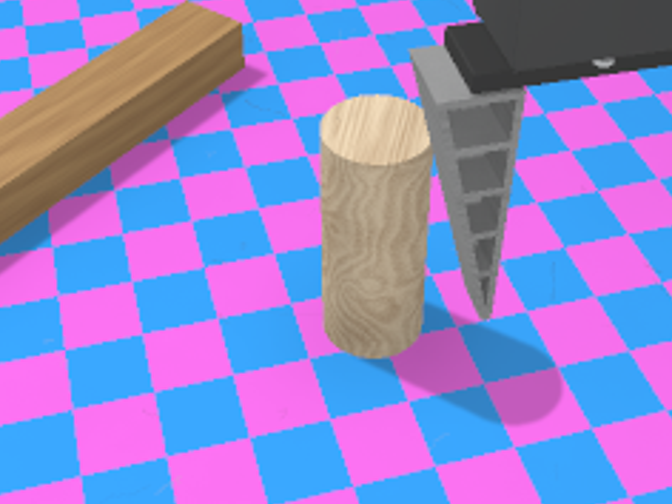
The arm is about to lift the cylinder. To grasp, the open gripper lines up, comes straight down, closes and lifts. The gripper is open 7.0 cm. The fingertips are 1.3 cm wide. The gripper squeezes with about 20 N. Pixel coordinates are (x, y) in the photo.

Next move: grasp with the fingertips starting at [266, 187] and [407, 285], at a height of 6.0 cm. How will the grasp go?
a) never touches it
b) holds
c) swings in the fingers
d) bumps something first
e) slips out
e
